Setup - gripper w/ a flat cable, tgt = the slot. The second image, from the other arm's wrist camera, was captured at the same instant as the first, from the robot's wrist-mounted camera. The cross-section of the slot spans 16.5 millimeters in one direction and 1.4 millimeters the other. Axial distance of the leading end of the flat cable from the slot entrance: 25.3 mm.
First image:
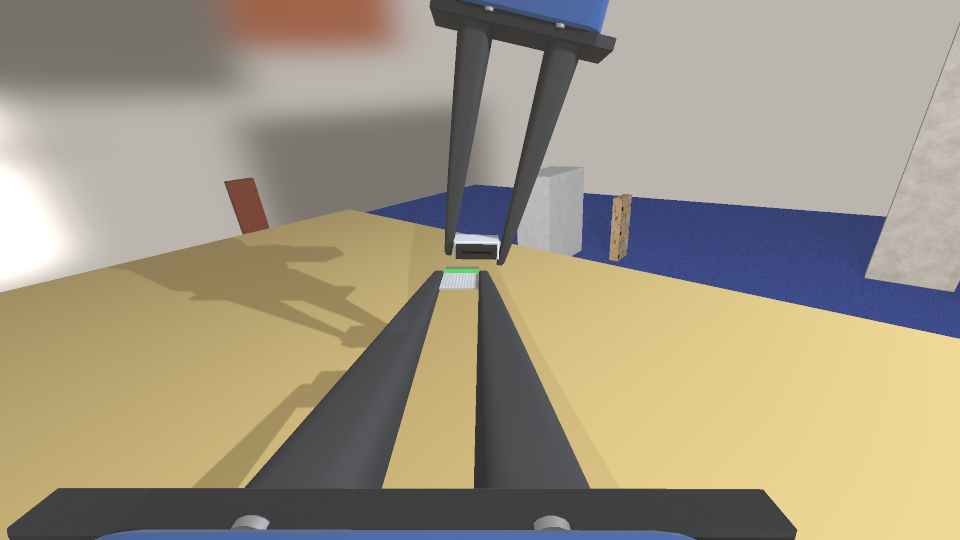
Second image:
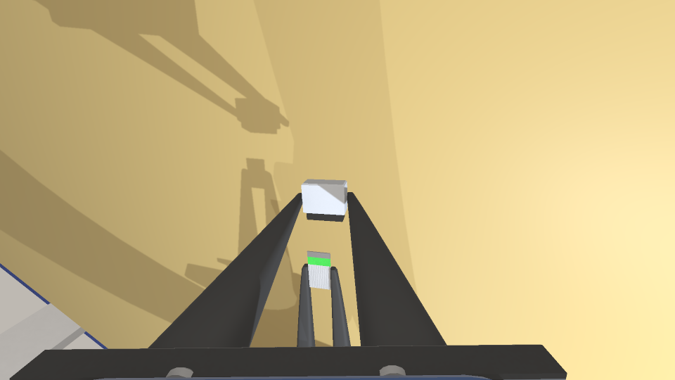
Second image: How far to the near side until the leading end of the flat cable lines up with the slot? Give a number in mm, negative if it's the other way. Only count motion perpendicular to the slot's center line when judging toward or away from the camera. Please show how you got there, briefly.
The second image: tip at (318, 252), slot at (326, 218)
The first image: tip at (462, 267), slot at (476, 253)
Let g be the gap along the axis, d the offset away from the second image's camera, and s the offset to the right in the second image
s ≈ -5.9 mm
In the second image it looks 22.1 mm out along the axis: 0.91 g - 0.43 d - 0.01 s = 22.1
In the first image it looks 7.1 mm out along the axis: 0.26 g + 0.94 d + 0.22 s = 7.1
Solving: g = 25.2 mm, d = 2.0 mm
So: +2.0
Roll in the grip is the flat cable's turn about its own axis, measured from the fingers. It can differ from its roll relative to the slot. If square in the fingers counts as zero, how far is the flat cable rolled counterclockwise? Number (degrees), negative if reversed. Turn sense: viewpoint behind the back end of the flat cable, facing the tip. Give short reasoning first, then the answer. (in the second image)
Across its tip, its midline runs from (307, 251) to (330, 253)
Square in the fingers, that would run from (307, 251) to (330, 253)
So it's rolled about 0°
So: 0
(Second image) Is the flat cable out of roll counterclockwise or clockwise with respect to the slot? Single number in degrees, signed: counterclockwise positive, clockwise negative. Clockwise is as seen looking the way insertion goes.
+1
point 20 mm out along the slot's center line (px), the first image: (475, 263)
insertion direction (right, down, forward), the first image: [0.00, -0.30, 0.95]
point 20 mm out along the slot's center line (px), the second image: (327, 246)
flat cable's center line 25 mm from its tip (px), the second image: (320, 283)
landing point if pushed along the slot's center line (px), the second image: (316, 217)
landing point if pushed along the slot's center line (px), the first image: (464, 253)
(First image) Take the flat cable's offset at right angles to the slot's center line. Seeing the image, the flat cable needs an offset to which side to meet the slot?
The right
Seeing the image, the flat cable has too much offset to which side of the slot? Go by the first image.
The left
